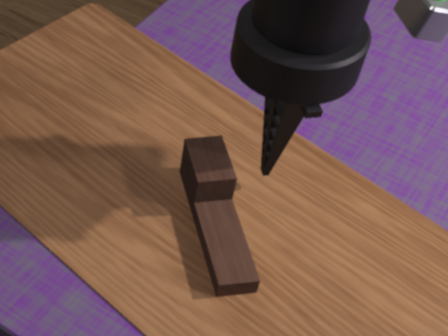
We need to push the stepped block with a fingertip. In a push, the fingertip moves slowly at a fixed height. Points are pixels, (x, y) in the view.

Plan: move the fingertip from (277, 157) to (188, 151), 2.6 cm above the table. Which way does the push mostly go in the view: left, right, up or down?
left

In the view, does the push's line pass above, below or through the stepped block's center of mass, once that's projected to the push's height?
Above it

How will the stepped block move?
It slides, and turns counterclockwise by about 25° (seen from above).
